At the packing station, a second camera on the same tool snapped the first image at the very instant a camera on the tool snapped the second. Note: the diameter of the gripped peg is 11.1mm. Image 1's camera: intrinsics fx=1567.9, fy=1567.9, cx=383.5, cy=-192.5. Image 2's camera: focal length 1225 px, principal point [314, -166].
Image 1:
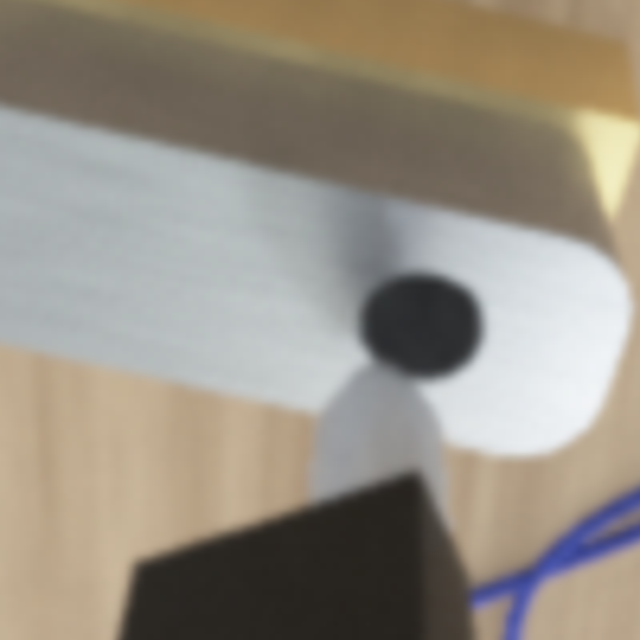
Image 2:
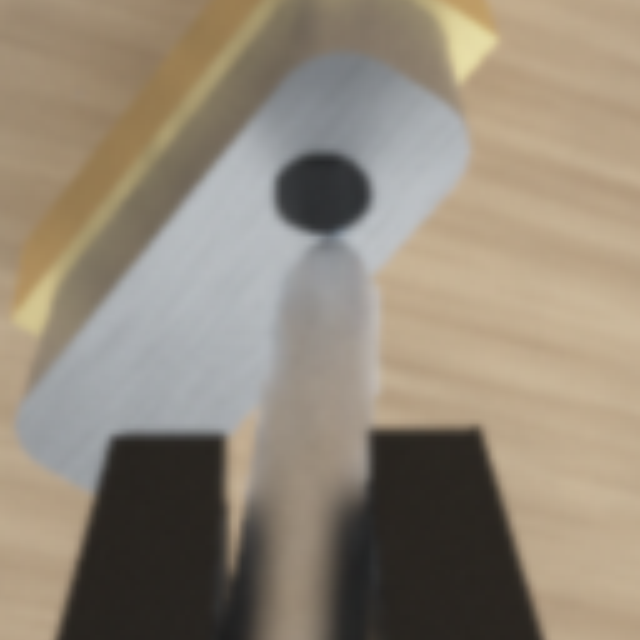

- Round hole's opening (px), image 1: [421, 328]
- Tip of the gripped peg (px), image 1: [378, 392]
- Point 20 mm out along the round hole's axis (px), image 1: [427, 483]
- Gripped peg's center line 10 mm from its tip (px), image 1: [378, 463]
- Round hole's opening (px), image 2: [322, 196]
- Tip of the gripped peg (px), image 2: [332, 260]
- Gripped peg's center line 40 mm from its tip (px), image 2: [301, 570]
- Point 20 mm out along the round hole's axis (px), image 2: [321, 318]
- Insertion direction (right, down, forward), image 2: [0.01, -0.33, 0.94]
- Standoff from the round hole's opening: 5 mm
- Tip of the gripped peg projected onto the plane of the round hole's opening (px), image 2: [332, 229]
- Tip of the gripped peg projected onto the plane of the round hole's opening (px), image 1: [379, 354]

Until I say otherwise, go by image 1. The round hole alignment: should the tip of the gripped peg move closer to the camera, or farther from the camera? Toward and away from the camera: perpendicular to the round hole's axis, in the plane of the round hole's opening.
Closer

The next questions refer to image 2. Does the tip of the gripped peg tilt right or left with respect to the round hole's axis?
Right

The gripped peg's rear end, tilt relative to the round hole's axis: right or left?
Left

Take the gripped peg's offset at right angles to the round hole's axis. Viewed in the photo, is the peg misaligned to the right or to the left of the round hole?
Right

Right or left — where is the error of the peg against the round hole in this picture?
Right
